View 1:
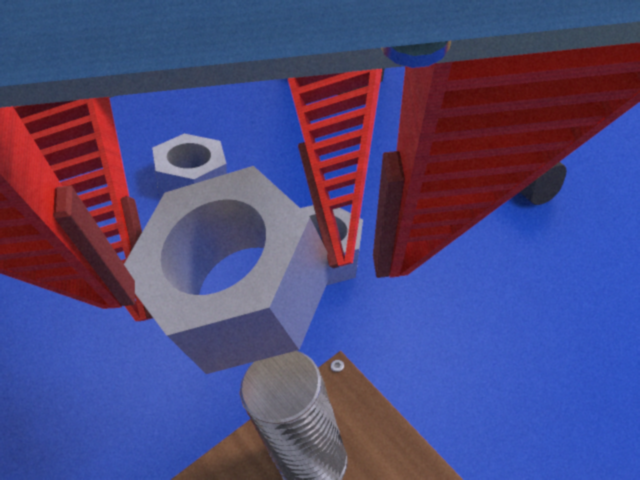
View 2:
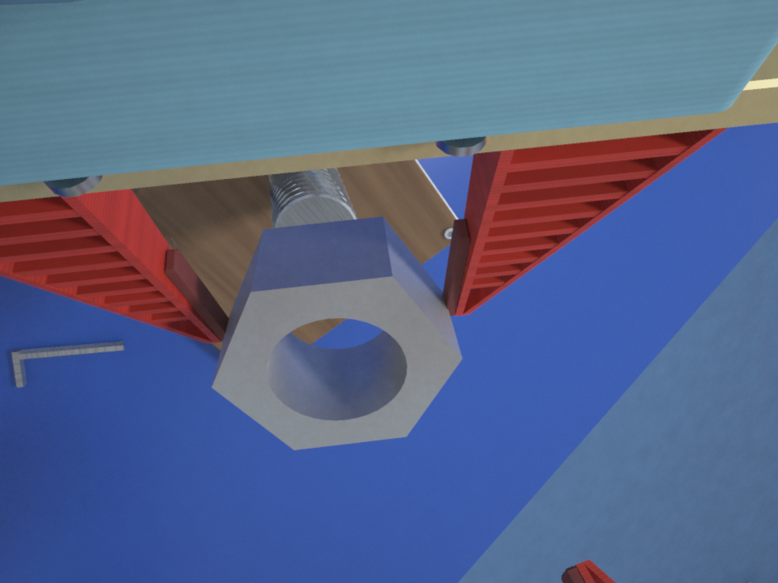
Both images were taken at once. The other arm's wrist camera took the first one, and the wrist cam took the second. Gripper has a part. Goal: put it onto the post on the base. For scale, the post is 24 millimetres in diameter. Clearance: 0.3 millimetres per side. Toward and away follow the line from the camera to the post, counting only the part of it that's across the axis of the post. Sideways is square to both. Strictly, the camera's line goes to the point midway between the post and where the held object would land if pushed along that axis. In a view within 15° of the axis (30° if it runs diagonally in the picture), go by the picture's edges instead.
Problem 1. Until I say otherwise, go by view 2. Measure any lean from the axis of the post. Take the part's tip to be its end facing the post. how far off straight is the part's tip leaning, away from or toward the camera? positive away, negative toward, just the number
-3°
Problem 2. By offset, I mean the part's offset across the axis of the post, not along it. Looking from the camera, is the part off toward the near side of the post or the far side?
Near side
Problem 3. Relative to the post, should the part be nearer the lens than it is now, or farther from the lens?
Farther
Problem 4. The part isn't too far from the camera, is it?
No, it isn't.
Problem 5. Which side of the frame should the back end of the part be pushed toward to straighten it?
Right
